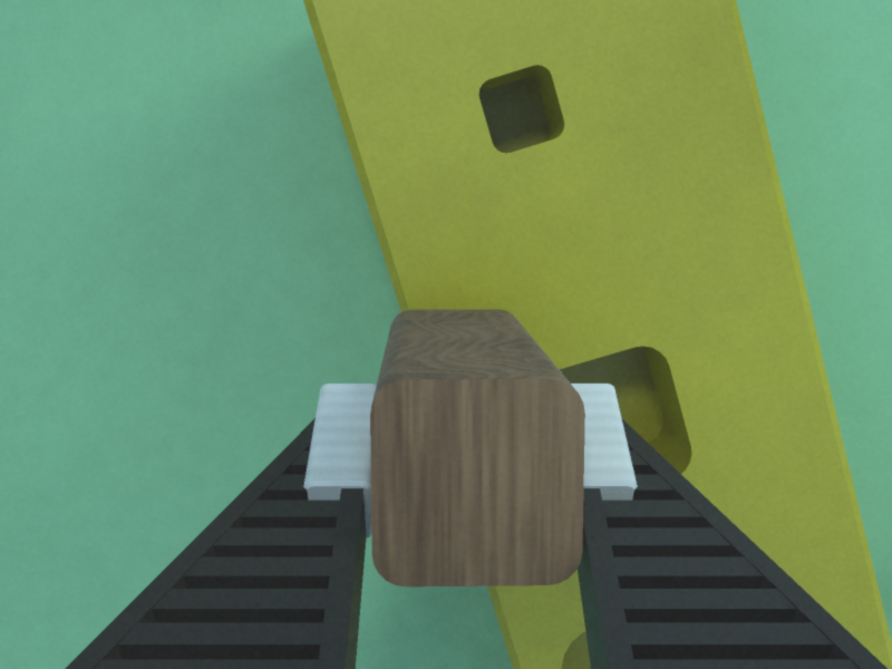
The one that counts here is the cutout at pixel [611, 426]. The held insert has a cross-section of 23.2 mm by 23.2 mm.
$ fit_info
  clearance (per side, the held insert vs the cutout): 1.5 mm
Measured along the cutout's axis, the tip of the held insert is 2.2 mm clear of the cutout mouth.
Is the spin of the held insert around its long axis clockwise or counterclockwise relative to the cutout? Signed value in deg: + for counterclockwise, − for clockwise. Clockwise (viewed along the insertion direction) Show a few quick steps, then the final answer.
Across its leading end, its midline runs from (390,373) to (519,373)
Matched to the cutout, that would run from (393,392) to (516,354)
So it's rolled about 17° clockwise
Answer: -17
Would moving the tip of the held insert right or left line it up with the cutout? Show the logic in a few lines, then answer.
Leading end at (455,373), cutout at (611,426)
Gap along the axis ≈ 2.2 mm
Pushed straight in, it lands at (454,371)
Its miss has a component of 157.5 px left
Scale that way ≈ 5.47 px/mm
Offset = 157.5 / 5.47 = 28.8 mm
Answer: right
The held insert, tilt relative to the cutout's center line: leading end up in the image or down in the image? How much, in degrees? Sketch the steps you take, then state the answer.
Leading end at (455,373)
50 mm back along its center line: (468,441)
If it were straight, that would be at (459,452)
The difference has a component of 11.2 px up in the image
At about 7.52 px/mm, that's 11.2 / 7.52 = 1.5 mm
Its rear end leans asin(1.5 / 50) = 2° that way, so its leading end points down in the image
Answer: down, 2°
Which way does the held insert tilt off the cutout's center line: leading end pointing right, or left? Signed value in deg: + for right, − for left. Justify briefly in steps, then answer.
Leading end at (455,373)
50 mm back along its center line: (468,441)
If it were straight, that would be at (459,452)
The difference has a component of 9.7 px right
At about 7.77 px/mm, that's 9.7 / 7.77 = 1.2 mm
Its rear end leans asin(1.2 / 50) = 1° that way, so its leading end points left
Answer: -1
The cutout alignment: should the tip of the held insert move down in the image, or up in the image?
down
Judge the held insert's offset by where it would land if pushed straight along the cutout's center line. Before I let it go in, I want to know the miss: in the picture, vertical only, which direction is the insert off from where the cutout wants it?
Up
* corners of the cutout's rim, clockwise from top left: (523,379), (662,339), (698,471), (562,511)
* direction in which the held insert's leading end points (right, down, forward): [-0.03, -0.14, 0.99]
